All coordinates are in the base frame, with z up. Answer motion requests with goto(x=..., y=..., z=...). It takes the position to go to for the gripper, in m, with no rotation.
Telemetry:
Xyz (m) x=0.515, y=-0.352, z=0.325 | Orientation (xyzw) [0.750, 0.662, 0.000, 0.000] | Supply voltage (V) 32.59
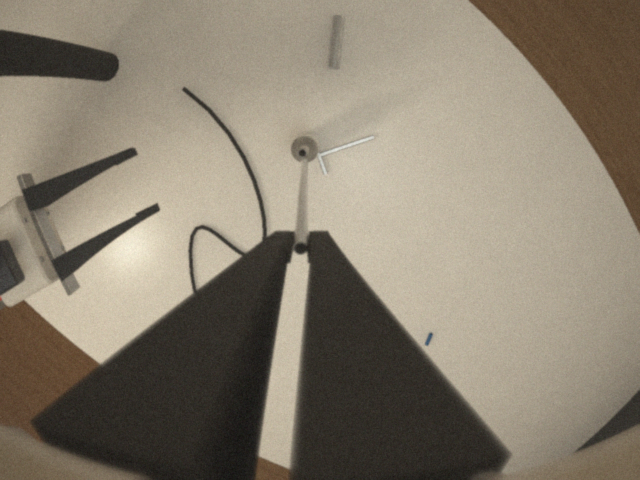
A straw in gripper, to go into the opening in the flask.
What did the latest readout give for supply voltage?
32.59 V
